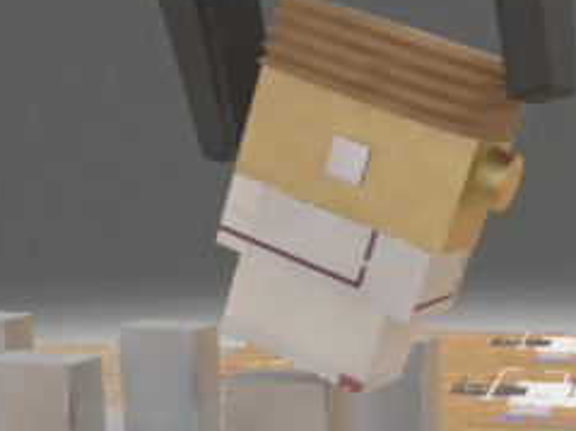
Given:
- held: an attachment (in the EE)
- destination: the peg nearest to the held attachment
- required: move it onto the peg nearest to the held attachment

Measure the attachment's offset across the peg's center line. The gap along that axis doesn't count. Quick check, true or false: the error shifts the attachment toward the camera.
True

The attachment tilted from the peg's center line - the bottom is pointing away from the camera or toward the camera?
away

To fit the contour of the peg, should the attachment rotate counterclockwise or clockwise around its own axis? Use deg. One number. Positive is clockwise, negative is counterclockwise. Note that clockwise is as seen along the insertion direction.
0

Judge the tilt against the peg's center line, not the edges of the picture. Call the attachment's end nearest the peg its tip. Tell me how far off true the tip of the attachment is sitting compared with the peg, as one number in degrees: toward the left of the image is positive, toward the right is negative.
18°

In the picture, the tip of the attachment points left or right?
left

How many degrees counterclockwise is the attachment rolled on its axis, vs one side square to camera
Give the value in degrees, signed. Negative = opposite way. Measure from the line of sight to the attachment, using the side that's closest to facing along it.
-22

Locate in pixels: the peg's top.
[289, 374]

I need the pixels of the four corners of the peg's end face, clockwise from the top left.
[219, 376], [250, 365], [358, 372], [331, 384]

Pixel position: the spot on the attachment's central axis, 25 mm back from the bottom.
[352, 221]

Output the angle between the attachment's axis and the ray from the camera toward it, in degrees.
72

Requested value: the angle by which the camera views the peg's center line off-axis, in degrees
79

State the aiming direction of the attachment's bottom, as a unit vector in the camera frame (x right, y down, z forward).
[-0.30, 0.90, 0.32]

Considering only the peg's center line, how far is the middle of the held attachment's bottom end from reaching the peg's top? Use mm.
5 mm

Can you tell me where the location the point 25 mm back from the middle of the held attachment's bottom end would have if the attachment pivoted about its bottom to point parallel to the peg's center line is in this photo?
[307, 212]

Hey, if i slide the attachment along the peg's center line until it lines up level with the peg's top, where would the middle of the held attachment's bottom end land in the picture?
[312, 381]
